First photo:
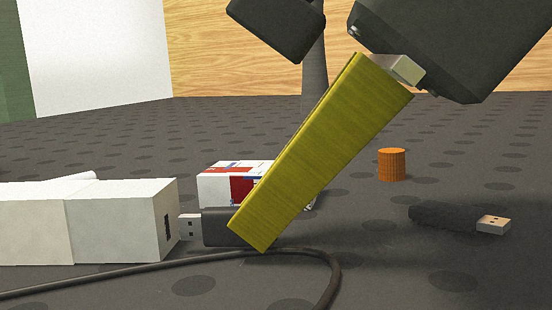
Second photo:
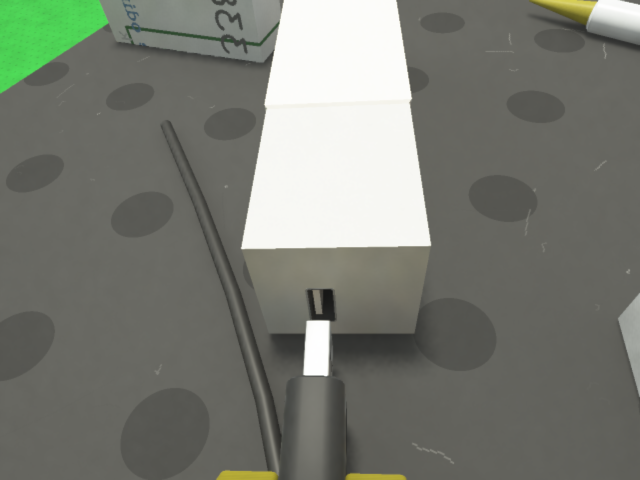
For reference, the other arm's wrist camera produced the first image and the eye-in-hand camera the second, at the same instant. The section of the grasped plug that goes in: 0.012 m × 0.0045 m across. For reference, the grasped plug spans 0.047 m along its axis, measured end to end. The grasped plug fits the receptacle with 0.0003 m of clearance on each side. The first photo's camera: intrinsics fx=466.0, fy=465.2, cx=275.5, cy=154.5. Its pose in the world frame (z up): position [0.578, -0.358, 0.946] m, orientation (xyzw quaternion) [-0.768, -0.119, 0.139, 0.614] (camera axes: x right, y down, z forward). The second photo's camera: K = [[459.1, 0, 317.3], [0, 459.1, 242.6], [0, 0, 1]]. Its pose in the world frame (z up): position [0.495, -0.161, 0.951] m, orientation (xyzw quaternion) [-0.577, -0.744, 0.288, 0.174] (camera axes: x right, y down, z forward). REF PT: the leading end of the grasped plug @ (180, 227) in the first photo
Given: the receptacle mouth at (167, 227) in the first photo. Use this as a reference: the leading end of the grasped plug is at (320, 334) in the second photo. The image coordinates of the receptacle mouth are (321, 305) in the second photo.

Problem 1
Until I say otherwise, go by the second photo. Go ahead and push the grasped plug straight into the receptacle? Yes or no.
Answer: Yes. It's lined up and straight, so guide it straight in.
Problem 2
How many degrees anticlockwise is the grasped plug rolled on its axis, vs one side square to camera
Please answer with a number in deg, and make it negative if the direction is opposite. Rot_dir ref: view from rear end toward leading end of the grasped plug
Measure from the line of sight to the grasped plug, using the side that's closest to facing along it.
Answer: +5
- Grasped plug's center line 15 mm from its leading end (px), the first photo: (210, 226)
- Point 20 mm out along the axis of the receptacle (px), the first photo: (207, 226)
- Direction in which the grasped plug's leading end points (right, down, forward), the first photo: [-0.99, 0.04, 0.13]
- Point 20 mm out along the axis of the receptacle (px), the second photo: (318, 401)
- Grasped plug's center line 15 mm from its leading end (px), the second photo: (317, 410)
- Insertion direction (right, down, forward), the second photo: [0.04, -0.78, 0.63]
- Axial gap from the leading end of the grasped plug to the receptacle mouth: 7 mm
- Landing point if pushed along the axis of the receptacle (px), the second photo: (321, 305)
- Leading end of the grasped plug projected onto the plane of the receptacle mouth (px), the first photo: (167, 227)
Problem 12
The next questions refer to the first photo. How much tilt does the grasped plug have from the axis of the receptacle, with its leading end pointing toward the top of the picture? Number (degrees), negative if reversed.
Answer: 0
